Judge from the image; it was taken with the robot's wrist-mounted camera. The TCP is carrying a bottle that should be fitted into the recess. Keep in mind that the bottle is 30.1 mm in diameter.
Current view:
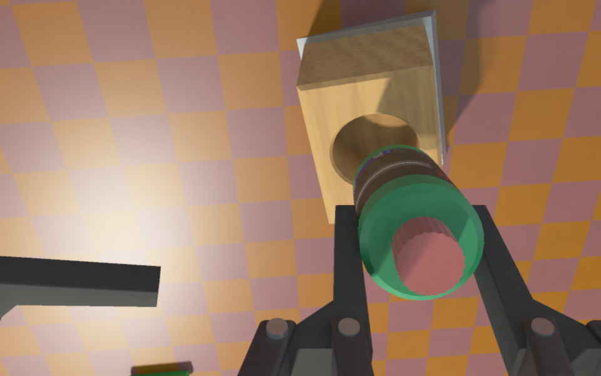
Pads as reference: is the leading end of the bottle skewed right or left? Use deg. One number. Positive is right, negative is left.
3.2

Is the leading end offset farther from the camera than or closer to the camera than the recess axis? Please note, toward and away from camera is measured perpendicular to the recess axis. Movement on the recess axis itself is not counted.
Farther

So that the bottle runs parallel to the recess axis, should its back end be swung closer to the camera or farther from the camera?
Farther

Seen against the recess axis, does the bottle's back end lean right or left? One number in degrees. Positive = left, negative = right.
-4.2

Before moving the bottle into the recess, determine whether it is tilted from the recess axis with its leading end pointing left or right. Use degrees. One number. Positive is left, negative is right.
4.2
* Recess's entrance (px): (376, 153)
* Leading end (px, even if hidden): (397, 187)
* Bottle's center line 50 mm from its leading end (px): (417, 234)
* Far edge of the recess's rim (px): (378, 188)
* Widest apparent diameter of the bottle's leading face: 78 px
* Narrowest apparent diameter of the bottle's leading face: 74 px
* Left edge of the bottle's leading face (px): (358, 190)
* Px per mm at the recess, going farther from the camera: 2.3
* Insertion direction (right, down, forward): [0.08, -0.60, 0.79]
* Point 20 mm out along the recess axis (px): (377, 186)
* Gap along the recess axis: 0.017 m
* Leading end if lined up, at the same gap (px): (376, 180)
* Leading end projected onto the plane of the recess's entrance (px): (394, 159)
